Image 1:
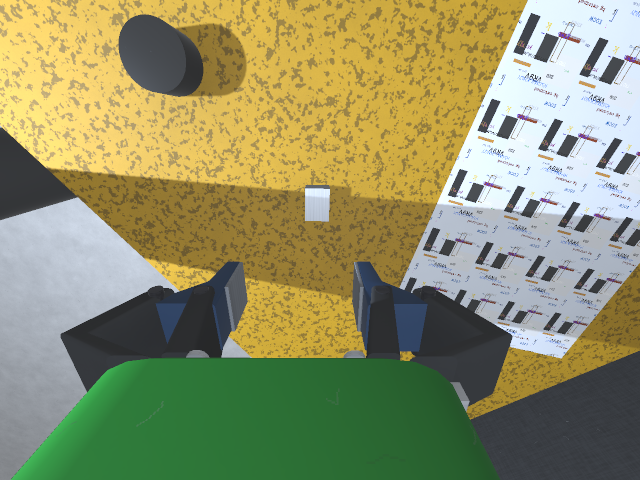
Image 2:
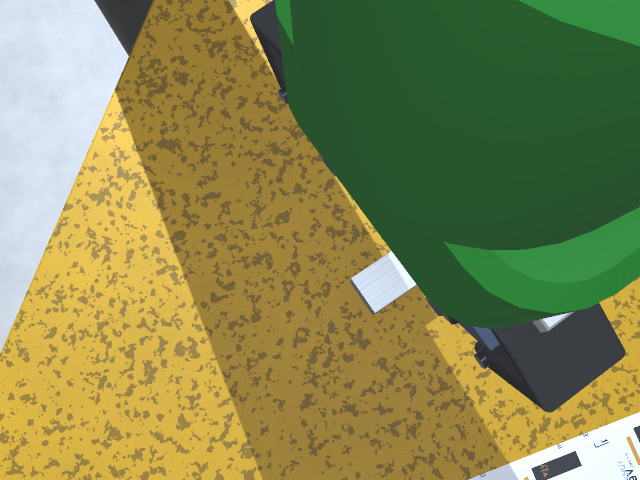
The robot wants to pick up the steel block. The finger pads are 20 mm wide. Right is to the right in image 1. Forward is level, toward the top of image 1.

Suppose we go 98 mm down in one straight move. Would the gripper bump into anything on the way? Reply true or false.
false
